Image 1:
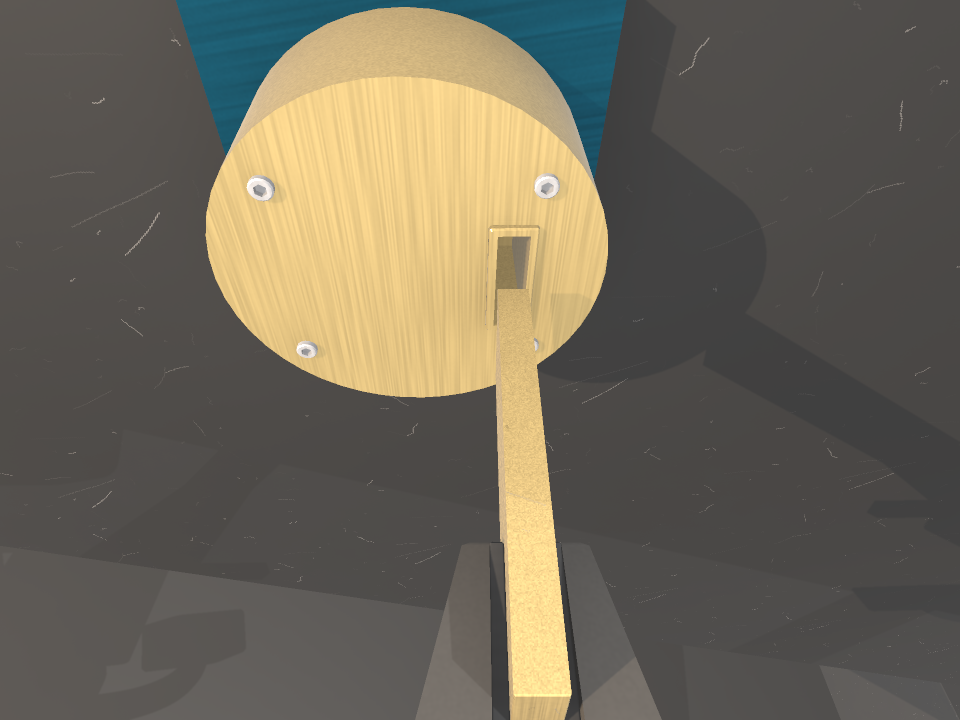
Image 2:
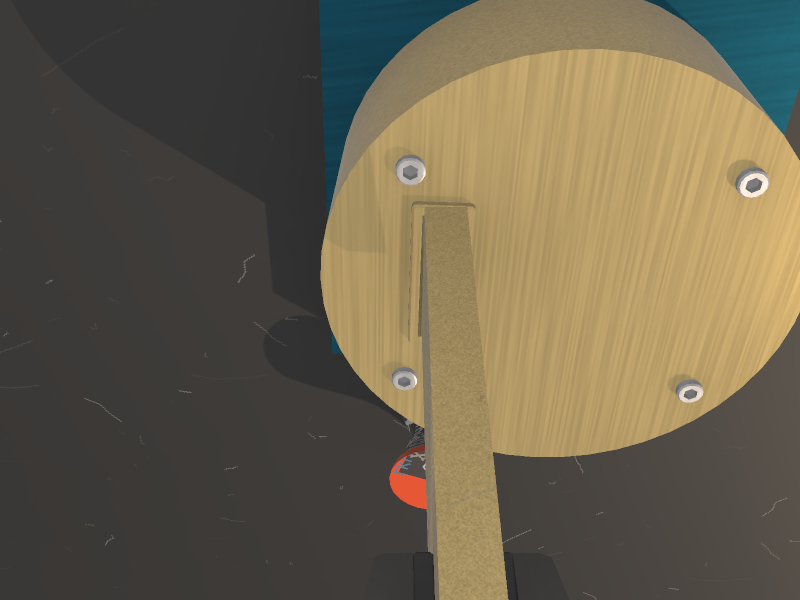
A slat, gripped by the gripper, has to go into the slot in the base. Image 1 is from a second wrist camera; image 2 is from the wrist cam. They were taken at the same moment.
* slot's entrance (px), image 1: [510, 284]
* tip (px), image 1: [511, 335]
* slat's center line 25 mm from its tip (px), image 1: [516, 416]
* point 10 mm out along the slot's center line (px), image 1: [514, 314]
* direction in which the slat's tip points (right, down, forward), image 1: [0.00, -0.67, 0.75]
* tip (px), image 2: [442, 270]
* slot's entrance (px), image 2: [439, 279]
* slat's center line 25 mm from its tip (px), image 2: [449, 382]
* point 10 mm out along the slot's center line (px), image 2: [439, 313]
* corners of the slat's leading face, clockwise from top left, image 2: [424, 206], [467, 206], [459, 327], [421, 327]
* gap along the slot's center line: 8.7 mm
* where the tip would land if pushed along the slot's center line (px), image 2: [443, 242]
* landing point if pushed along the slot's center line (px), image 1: [508, 309]

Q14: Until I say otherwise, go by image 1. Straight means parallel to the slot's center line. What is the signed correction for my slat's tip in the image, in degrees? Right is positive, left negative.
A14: -1.8°

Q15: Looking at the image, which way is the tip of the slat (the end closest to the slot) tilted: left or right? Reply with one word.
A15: right

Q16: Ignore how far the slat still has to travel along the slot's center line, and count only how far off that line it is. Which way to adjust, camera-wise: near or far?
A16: Near.

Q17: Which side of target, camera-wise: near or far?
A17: Far.

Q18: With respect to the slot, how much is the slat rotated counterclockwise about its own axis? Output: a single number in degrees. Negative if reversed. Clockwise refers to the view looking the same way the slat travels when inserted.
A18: 0.9

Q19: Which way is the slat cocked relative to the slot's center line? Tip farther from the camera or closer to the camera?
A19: farther

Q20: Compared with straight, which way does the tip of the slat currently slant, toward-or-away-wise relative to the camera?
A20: Away from the camera
